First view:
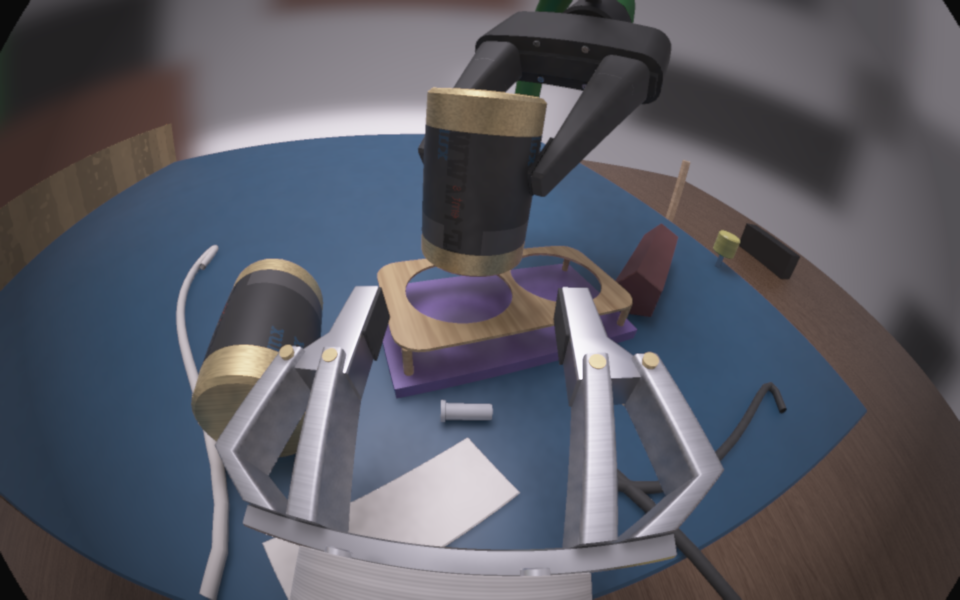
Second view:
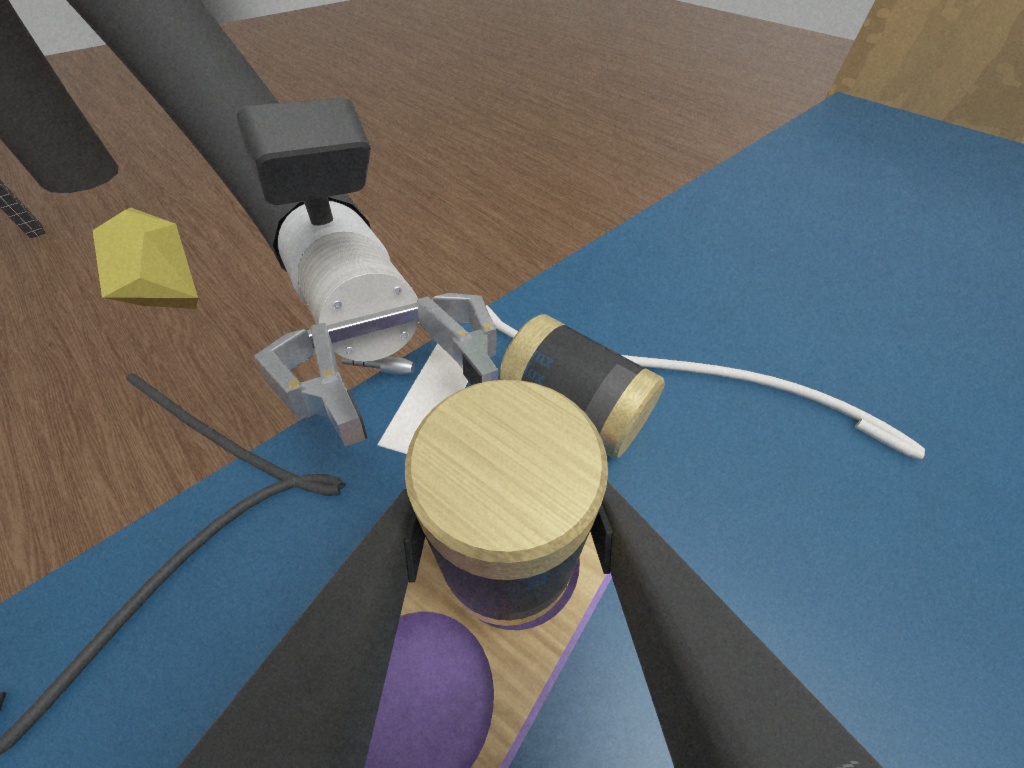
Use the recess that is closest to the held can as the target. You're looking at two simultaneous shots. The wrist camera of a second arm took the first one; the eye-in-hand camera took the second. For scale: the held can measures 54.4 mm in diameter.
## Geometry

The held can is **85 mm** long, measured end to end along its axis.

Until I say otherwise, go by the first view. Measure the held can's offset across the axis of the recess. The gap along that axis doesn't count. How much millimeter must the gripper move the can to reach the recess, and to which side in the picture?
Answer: 5.6 mm to the left

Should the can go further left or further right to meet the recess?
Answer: left

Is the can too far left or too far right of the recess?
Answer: right

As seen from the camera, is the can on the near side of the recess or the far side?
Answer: far

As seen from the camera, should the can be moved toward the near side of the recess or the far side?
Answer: near

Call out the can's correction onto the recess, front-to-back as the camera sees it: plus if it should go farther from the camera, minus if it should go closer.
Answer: -3.0 mm
